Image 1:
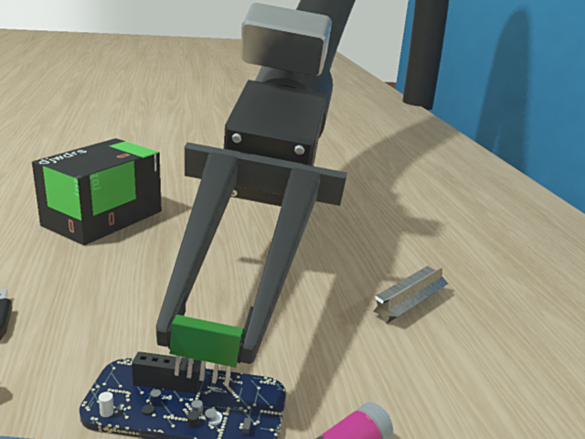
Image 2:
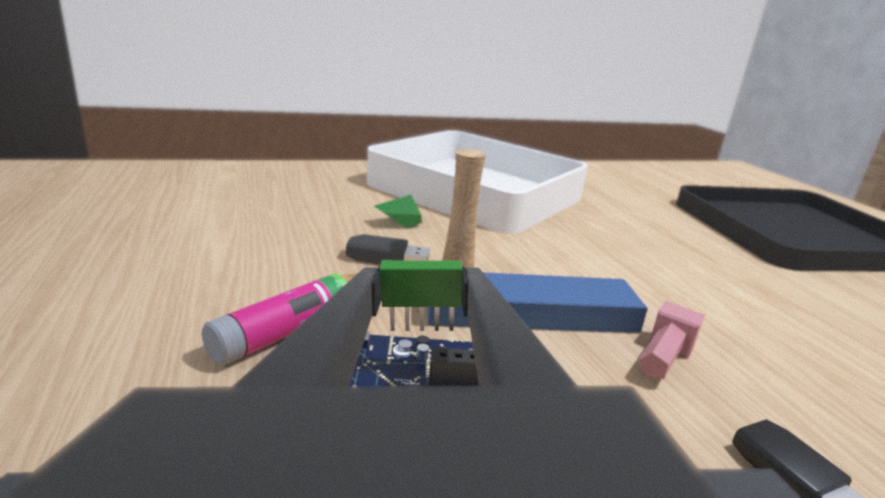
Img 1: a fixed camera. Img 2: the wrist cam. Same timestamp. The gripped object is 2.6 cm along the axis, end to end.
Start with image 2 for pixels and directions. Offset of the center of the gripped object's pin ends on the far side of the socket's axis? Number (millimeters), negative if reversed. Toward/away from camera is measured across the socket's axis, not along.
8.8

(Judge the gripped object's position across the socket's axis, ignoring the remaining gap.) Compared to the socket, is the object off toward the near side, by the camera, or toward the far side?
Toward the far side, 8.8 mm.

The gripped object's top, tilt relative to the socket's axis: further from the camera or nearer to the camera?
nearer

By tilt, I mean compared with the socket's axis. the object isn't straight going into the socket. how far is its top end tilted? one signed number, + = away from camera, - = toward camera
-3°

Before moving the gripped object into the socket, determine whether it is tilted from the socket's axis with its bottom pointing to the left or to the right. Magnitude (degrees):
right, 5°
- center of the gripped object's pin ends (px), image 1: [201, 379]
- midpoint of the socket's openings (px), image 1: [167, 360]
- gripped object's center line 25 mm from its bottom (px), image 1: [208, 327]
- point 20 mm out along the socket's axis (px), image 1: [165, 321]
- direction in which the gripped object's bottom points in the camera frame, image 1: [-0.16, 0.90, 0.39]
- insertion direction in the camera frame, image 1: [-0.07, 0.90, 0.42]
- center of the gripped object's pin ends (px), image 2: [422, 329]
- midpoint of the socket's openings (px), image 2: [473, 356]
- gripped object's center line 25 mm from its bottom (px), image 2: [421, 266]
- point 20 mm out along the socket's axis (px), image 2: [481, 304]
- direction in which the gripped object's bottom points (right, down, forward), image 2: [-0.01, 0.90, 0.44]
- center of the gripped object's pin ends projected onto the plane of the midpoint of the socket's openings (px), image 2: [421, 334]
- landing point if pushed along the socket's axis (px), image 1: [201, 383]
